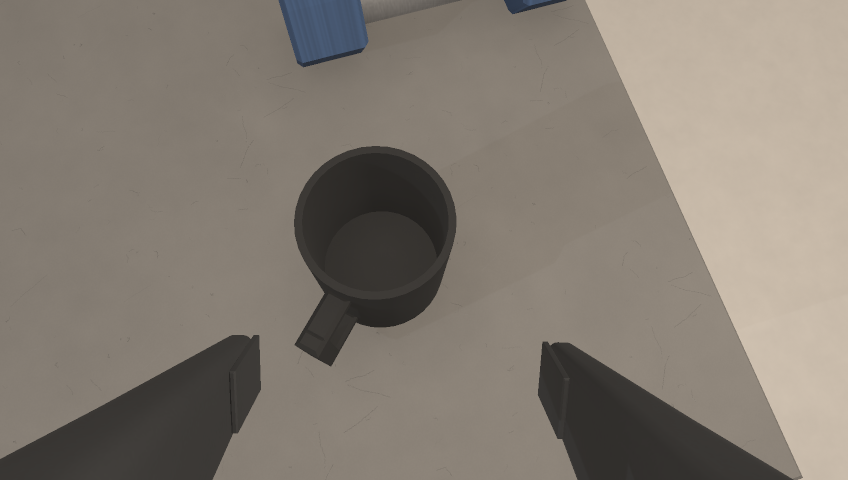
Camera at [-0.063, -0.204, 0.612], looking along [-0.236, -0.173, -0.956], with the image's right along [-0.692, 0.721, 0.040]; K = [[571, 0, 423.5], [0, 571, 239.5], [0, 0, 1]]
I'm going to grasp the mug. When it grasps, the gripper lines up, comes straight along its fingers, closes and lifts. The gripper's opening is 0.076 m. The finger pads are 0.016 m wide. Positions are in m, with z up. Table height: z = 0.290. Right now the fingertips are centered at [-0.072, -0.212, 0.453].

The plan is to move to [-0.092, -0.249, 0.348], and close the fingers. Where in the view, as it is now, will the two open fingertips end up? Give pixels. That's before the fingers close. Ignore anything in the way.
[293, 293] and [455, 297]

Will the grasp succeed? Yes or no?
Yes
